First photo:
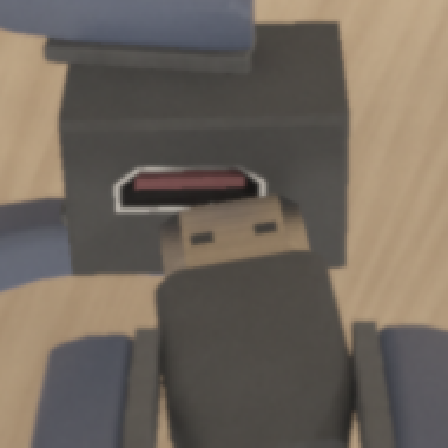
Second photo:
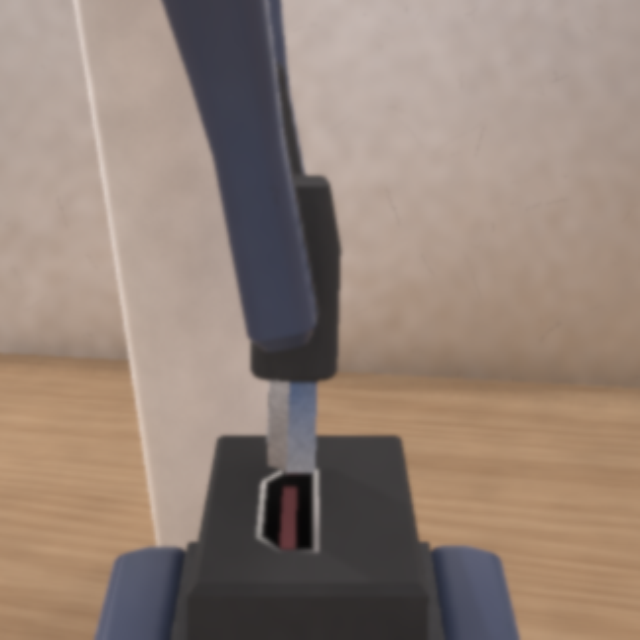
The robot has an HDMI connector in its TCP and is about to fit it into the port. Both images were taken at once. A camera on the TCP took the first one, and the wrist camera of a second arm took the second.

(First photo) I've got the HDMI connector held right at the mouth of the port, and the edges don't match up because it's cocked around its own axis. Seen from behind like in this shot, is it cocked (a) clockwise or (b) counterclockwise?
b
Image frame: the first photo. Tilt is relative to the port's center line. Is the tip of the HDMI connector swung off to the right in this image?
No.
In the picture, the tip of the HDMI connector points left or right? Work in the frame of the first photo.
left
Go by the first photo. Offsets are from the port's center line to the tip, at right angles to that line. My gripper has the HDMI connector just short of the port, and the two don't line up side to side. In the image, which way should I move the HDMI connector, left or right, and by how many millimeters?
Left, 4.0 mm
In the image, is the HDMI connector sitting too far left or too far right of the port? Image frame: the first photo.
Right
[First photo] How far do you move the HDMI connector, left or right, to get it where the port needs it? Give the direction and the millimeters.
4.0 mm left
